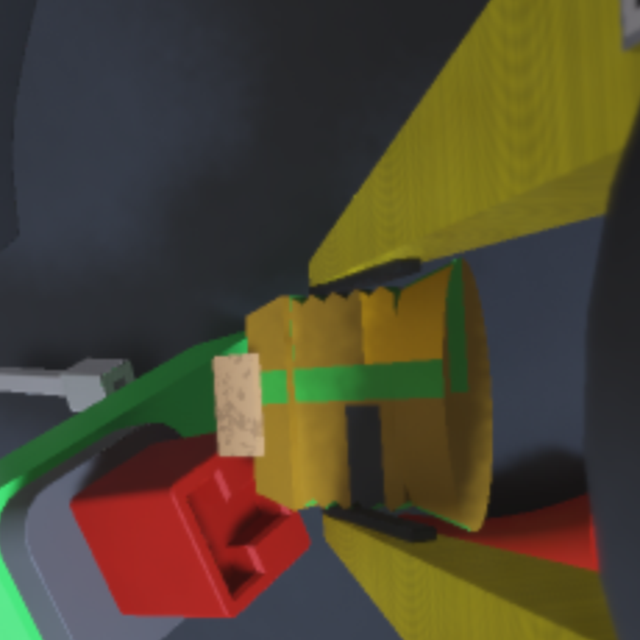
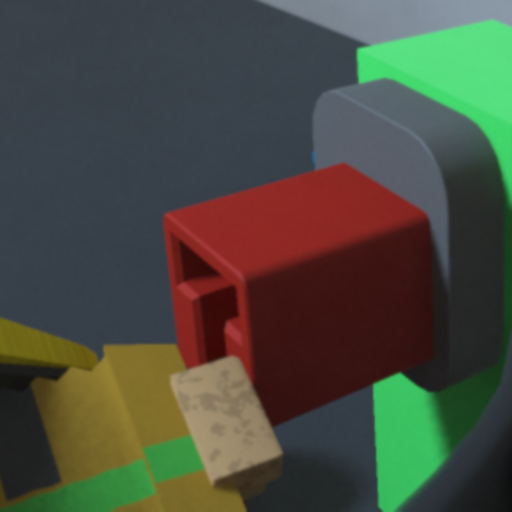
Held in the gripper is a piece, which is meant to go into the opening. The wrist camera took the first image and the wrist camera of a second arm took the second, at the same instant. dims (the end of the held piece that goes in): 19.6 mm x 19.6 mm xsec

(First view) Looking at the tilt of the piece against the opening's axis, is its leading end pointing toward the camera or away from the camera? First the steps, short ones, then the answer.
If it were straight, the piece would be seen about 46° from end-on
It's seen about 50° from end-on
Its rear end leans 50 - 46 = 4° away from the camera, so its leading end points toward the camera
Answer: toward

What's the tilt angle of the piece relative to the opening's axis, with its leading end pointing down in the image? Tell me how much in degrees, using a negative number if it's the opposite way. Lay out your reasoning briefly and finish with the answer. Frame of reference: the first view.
Leading end at (245,403)
30 mm back along its center line: (372,398)
If it were straight, that would be at (362,379)
The difference has a component of 20.1 px down in the image
At about 5.49 px/mm, that's 20.1 / 5.49 = 3.7 mm
Its rear end leans asin(3.7 / 30) = 7° that way, so its leading end points up in the image
Answer: -7

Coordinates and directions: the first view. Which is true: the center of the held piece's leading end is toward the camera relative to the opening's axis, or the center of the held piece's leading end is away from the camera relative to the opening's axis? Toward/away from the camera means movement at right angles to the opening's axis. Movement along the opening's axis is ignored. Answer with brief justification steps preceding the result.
The first view: leading end at (245,403), opening at (246,518)
The second view: leading end at (258,439), opening at (208,322)
Let g be the gap along the axis, d the offset away from the first view's camera, and s the offset downward in the first view
s ≈ -23.0 mm
In the first view it looks 1.9 mm out along the axis: 0.71 g + 0.7 d + 0.06 s = 1.9
In the second view it looks -1.5 mm out along the axis: 0.95 g + 0.26 d + 0.19 s = -1.5
Solving: g = 2.4 mm, d = 2.2 mm
Answer: away

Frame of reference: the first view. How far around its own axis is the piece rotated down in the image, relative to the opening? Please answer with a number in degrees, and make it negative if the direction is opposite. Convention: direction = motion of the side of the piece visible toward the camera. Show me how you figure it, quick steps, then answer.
Across its leading end, its midline runs from (243,358) to (248,449)
Matched to the opening, that would run from (232,361) to (258,444)
So it's rolled about 21° up in the image
Answer: -21

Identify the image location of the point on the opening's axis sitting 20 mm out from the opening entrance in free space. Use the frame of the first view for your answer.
(321,511)

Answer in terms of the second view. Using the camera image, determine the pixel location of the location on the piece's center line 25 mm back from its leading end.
(88,500)

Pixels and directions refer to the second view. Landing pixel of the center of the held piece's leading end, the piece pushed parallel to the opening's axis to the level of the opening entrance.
(273,433)

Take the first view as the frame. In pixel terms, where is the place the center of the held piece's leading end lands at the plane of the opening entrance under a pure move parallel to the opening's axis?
(237,405)
